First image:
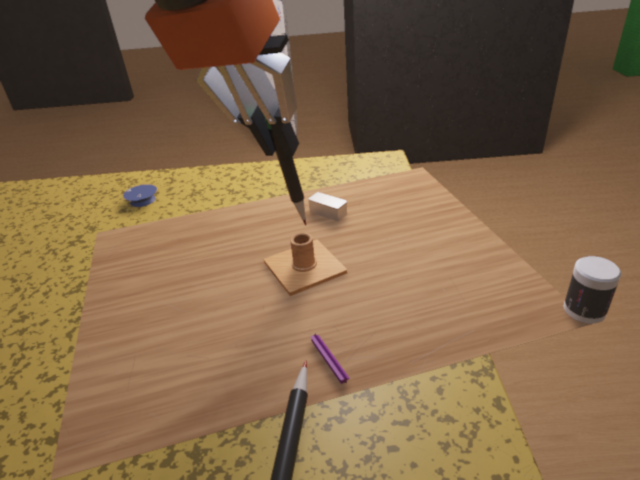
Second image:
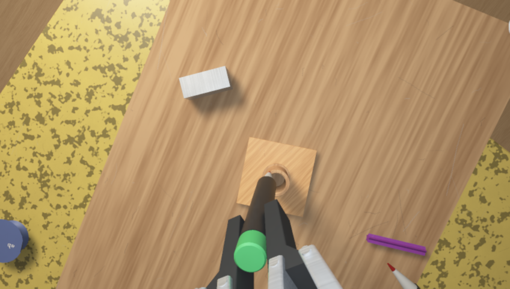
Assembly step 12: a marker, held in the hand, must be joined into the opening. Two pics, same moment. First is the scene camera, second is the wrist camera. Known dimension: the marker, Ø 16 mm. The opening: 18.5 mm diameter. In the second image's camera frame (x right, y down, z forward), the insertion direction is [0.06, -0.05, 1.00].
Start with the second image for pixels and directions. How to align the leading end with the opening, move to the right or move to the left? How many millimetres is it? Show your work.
Leading end at [269, 171], opening at [276, 183]
Gap along the axis ≈ 9.5 mm
Pushed straight in, it lands at [269, 170]
Its miss has a component of 6.6 px to the left
Scale that way ≈ 1.04 px/mm
Offset = 6.6 / 1.04 = 6.3 mm
So: 6.3 mm right
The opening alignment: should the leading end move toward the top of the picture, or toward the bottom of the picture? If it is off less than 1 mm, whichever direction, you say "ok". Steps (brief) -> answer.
Leading end at [269, 171], opening at [276, 183]
Gap along the axis ≈ 9.5 mm
Pushed straight in, it lands at [269, 170]
Its miss has a component of 12.8 px toward the top of the picture
Scale that way ≈ 1.03 px/mm
Offset = 12.8 / 1.03 = 12.4 mm
So: down
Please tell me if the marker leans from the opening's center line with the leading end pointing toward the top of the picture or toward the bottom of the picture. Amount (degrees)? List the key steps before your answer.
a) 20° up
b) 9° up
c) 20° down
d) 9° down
Leading end at [269, 171]
50 mm back along its center line: [265, 190]
If it were straight, that would be at [268, 181]
The difference has a component of 9.9 px toward the bottom of the picture
At about 1.29 px/mm, that's 9.9 / 1.29 = 7.7 mm
Its back end leans asin(7.7 / 50) = 9° that way, so its leading end points toward the top of the picture
So: b
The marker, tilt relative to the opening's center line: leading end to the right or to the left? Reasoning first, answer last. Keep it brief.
Leading end at [269, 171]
50 mm back along its center line: [265, 190]
If it were straight, that would be at [268, 181]
The difference has a component of 3.5 px to the left
At about 1.3 px/mm, that's 3.5 / 1.3 = 2.7 mm
Its back end leans asin(2.7 / 50) = 3° that way, so its leading end points to the right
So: right
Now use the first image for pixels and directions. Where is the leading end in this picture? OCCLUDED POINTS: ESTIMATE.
[305, 225]
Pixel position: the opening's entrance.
[301, 238]
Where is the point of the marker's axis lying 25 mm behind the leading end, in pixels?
[300, 207]
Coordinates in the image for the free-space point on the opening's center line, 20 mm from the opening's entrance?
[299, 223]
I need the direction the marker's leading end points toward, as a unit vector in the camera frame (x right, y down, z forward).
[0.22, 0.77, 0.60]
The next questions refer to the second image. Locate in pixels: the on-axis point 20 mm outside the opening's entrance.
[276, 187]
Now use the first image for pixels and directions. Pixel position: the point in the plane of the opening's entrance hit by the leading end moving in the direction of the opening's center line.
[306, 232]
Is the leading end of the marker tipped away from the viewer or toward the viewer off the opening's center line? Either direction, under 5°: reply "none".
none
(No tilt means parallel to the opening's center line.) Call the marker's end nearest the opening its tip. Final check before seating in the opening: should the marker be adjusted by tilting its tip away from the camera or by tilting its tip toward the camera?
It should be adjusted by tilting its tip 2° toward the camera.
